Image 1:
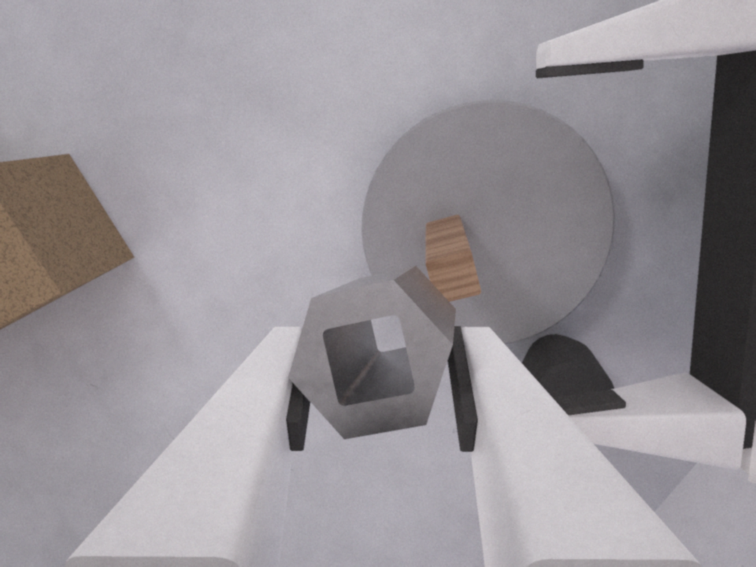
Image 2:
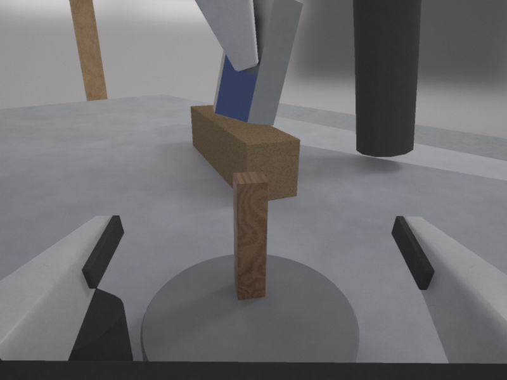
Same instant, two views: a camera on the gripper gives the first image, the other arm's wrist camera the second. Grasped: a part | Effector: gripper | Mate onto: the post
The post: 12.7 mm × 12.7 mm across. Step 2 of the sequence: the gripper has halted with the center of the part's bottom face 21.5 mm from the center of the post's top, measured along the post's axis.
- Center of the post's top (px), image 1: [453, 277]
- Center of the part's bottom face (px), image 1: [398, 320]
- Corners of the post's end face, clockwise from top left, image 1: [424, 261], [471, 249], [482, 293], [436, 304]
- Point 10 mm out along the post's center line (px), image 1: [455, 288]
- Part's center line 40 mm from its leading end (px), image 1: [373, 354]
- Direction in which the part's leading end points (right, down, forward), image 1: [0.15, -0.08, 0.99]
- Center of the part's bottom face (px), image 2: [242, 116]
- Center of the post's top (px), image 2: [250, 177]
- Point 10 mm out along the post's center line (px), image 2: [250, 153]
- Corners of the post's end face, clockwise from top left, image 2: [232, 172], [262, 171], [269, 182], [237, 184]
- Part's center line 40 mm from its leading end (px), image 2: [264, 12]
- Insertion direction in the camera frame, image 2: [-0.01, 0.92, 0.39]
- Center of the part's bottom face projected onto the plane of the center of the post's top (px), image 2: [242, 165]
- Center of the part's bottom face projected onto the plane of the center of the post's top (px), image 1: [402, 293]
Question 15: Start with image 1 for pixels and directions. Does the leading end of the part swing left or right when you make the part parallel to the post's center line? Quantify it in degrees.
Left, 4 degrees
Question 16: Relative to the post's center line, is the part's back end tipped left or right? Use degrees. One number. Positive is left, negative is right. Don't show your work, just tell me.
4
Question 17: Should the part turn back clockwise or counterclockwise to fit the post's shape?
counterclockwise
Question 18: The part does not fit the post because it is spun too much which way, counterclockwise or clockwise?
clockwise
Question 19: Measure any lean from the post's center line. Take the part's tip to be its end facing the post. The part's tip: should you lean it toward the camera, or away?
toward
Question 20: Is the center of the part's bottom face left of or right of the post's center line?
Left
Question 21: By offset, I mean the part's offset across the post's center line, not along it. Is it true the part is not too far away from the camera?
No
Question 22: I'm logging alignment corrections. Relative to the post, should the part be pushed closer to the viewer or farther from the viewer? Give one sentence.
It should be pushed closer to the viewer.
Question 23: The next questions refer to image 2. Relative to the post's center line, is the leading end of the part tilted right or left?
Left
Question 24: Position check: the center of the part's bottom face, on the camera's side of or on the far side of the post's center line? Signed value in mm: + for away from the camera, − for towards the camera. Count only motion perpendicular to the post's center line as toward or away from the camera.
14.2
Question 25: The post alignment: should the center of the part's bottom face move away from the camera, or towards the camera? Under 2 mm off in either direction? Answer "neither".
Towards
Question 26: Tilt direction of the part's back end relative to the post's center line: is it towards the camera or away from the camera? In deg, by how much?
Away, 3 degrees
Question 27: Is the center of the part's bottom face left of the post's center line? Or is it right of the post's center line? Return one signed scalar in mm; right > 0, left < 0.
-3.3
